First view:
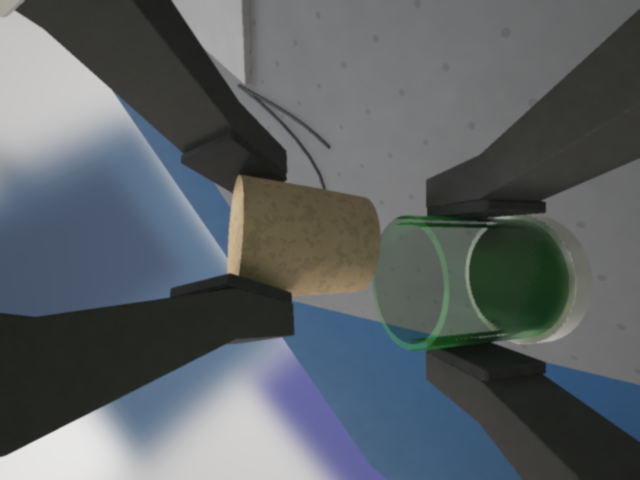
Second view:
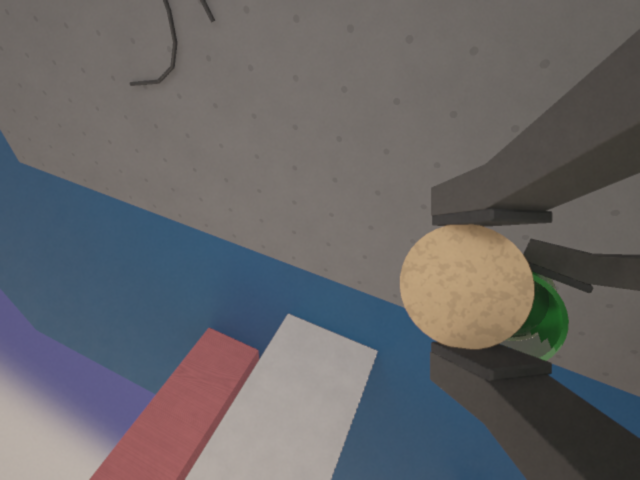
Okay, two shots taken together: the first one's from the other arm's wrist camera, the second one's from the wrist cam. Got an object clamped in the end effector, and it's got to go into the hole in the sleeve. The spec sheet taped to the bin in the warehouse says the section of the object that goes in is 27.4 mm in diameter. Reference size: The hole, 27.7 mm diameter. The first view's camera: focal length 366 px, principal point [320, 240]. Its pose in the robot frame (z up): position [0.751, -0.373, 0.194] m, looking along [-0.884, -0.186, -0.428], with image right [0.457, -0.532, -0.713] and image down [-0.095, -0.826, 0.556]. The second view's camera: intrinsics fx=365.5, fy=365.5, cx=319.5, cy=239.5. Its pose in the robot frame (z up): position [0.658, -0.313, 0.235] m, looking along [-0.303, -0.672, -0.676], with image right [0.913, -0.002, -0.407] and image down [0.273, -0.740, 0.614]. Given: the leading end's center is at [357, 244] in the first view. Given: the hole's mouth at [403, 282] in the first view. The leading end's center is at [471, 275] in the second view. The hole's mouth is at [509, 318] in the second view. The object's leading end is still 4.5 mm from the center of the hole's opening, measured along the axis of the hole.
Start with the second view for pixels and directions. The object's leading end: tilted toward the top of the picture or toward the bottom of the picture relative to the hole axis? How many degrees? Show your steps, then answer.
Leading end at [471, 275]
30 mm back along its center line: [462, 285]
If it were straight, that would be at [462, 292]
The difference has a component of 7.1 px toward the top of the picture
At about 4.18 px/mm, that's 7.1 / 4.18 = 1.7 mm
Its rear end leans asin(1.7 / 30) = 3° that way, so its leading end points toward the bottom of the picture
Answer: 3° down

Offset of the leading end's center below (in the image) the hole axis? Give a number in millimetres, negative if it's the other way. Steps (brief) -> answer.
Leading end at [471, 275], hole at [509, 318]
Gap along the axis ≈ 4.5 mm
Pushed straight in, it lands at [472, 273]
Its miss has a component of 41.7 px toward the top of the picture
Scale that way ≈ 3.13 px/mm
Offset = 41.7 / 3.13 = 13.3 mm
Answer: -13.3

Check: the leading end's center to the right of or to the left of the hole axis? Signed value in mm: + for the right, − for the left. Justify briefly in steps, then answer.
Leading end at [471, 275], hole at [509, 318]
Gap along the axis ≈ 4.5 mm
Pushed straight in, it lands at [472, 273]
Its miss has a component of 38.6 px to the left
Scale that way ≈ 3.49 px/mm
Offset = 38.6 / 3.49 = 11.1 mm
Answer: -11.1

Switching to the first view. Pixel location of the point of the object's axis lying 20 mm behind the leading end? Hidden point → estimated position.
[284, 239]

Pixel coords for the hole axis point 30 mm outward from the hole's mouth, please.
[277, 287]

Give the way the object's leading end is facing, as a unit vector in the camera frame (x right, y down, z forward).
[0.94, 0.06, 0.33]

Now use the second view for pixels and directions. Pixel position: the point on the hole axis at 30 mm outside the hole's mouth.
[512, 348]

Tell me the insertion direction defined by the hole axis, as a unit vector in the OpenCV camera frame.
[0.44, -0.05, 0.90]

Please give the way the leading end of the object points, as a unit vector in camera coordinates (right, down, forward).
[0.44, 0.01, 0.90]

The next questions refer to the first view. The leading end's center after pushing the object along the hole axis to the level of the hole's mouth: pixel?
[372, 244]
